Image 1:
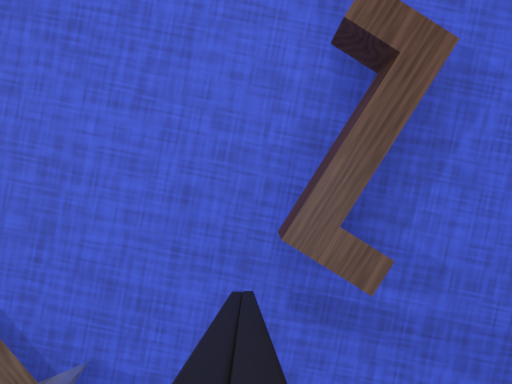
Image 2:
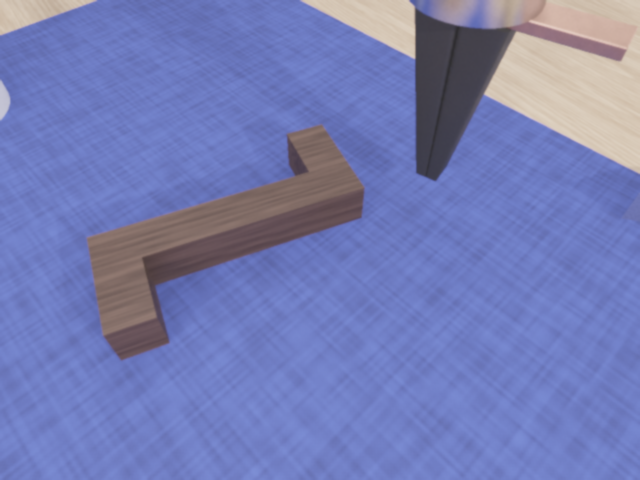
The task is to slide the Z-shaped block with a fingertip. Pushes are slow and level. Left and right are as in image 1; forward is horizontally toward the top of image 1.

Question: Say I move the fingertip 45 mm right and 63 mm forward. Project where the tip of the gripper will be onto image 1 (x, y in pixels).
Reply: (317, 200)

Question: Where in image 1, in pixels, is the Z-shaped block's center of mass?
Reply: (360, 144)

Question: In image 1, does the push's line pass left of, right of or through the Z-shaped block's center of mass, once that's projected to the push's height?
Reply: Through it

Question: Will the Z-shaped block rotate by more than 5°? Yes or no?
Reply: No

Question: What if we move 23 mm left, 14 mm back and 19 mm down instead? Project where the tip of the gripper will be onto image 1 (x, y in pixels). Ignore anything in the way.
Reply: (211, 310)

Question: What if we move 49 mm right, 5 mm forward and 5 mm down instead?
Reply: (321, 291)
